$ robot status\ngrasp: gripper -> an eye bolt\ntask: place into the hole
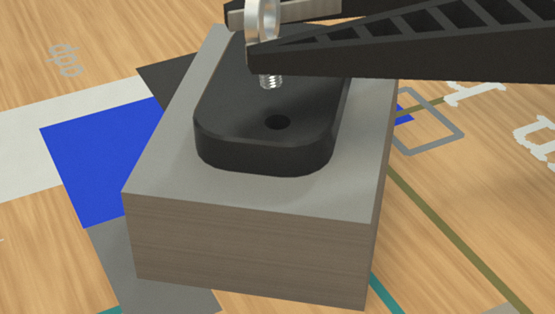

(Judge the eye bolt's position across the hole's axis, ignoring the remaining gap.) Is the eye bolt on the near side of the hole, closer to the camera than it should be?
No

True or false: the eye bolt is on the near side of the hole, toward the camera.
False

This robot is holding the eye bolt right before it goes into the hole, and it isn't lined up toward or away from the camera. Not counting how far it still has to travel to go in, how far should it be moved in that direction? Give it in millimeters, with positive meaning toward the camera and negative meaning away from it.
+11 mm

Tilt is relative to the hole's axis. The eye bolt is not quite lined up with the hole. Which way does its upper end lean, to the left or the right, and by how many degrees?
To the left, 4°

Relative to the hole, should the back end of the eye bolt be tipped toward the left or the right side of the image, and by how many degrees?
Toward the right side, 4 degrees

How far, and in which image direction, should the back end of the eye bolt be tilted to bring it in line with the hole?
4° to the right

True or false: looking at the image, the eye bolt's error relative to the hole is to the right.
False

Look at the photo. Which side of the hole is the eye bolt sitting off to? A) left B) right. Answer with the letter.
A

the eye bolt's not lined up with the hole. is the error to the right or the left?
to the left
